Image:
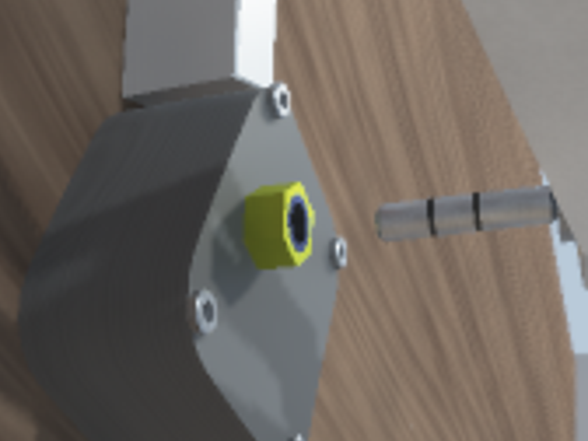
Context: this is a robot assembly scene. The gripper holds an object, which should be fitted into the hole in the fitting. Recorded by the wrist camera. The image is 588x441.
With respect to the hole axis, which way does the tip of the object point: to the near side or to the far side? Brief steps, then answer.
If it were straight, the object would be seen about 73° from end-on
It's seen about 78° from end-on
Its rear end leans 78 - 73 = 5° to the far side, so its tip points to the near side
Answer: near side
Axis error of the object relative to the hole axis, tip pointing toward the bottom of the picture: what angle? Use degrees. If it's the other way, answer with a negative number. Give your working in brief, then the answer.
Tip at (378, 224)
30 mm back along its center line: (556, 203)
If it were straight, that would be at (556, 210)
The difference has a component of 6.2 px toward the top of the picture
At about 6.16 px/mm, that's 6.2 / 6.16 = 1.0 mm
Its rear end leans asin(1.0 / 30) = 2° that way, so its tip points toward the bottom of the picture
Answer: 2
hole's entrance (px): (298, 223)
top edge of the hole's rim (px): (297, 202)
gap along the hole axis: 13.6 mm
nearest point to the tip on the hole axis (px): (374, 215)
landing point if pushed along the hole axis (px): (303, 231)
